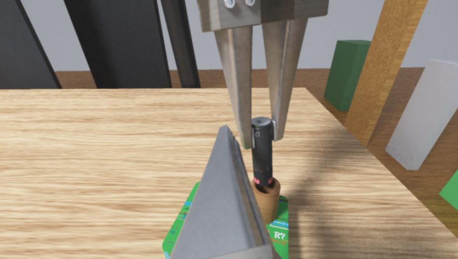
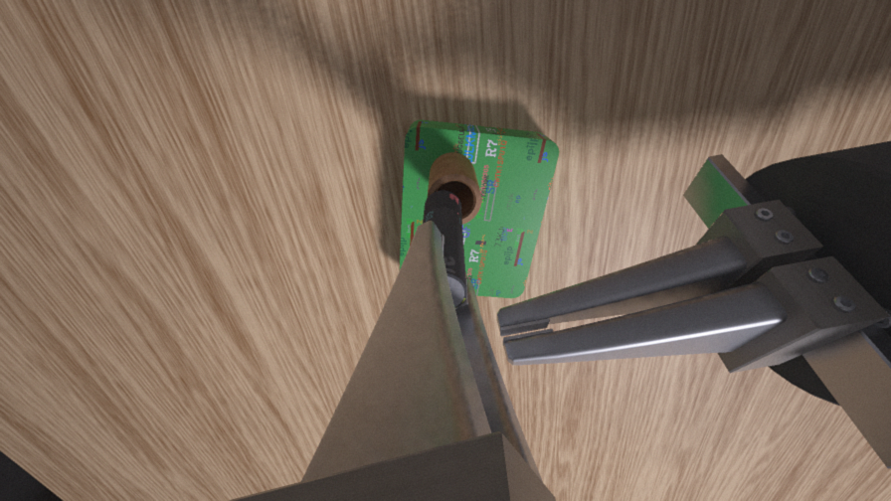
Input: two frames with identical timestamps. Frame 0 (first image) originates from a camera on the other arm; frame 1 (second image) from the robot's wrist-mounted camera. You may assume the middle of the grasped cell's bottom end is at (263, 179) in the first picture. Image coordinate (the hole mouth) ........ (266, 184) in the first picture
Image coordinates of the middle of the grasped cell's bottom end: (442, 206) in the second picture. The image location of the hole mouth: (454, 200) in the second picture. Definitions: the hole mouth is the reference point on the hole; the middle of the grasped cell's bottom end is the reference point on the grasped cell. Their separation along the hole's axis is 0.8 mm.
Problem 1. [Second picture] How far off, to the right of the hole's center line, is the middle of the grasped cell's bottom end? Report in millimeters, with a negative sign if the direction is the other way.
-4.5

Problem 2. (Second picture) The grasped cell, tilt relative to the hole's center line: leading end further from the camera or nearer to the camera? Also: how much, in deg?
6.0° nearer

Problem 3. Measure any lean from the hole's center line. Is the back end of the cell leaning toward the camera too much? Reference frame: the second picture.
No

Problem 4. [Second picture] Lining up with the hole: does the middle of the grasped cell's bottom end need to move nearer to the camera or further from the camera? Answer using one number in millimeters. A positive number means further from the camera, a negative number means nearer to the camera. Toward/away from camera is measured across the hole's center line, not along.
-2.0

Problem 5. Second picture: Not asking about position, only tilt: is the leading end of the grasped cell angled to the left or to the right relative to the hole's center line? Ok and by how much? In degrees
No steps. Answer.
0.7° right

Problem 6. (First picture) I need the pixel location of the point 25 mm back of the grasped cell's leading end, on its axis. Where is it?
(262, 152)

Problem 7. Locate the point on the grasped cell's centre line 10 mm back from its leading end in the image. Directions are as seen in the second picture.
(442, 219)

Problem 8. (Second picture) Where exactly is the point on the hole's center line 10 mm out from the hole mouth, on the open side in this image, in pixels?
(455, 210)

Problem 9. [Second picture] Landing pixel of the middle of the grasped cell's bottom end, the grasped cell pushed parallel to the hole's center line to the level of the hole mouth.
(442, 205)

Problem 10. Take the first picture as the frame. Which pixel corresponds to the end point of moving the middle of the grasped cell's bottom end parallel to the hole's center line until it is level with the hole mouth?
(263, 180)

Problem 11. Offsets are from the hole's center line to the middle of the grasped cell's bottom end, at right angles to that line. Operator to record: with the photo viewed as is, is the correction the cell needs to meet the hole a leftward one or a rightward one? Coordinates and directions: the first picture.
Rightward

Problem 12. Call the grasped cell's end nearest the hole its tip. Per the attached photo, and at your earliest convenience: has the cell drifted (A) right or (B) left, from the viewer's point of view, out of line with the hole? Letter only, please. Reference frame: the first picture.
B
